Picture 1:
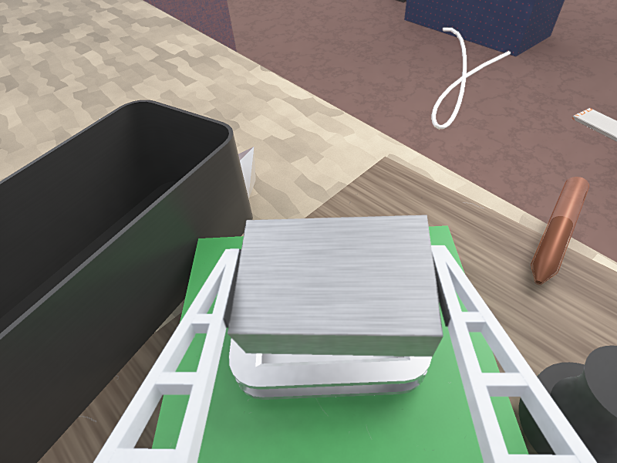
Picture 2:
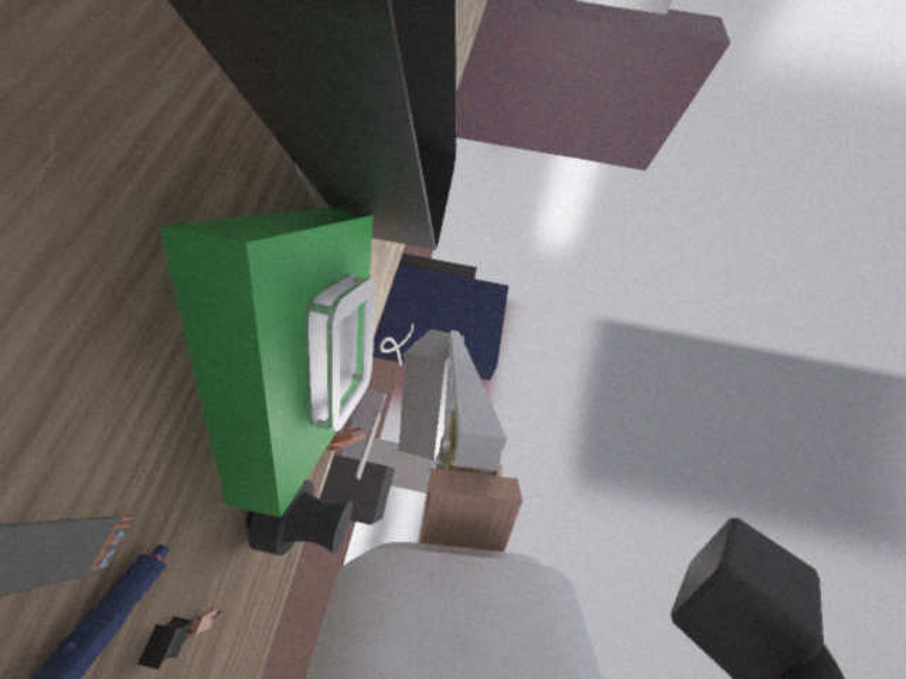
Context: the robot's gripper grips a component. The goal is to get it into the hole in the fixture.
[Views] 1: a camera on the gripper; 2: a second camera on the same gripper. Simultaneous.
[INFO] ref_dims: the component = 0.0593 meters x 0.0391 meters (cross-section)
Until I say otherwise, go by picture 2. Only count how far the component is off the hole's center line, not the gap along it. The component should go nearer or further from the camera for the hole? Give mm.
Further, 13 mm.
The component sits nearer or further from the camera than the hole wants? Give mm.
Nearer, 13 mm.
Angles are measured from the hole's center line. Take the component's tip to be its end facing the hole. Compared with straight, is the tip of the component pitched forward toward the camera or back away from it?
The tip is pitched back away from the camera.
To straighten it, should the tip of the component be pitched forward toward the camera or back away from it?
The tip should be pitched forward toward the camera.
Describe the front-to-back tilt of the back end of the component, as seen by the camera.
Leaning toward the camera
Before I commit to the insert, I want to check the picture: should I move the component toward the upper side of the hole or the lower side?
Move it toward the upper side in the picture.
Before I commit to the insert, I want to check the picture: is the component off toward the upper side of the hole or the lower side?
It's off toward the lower side in the picture.
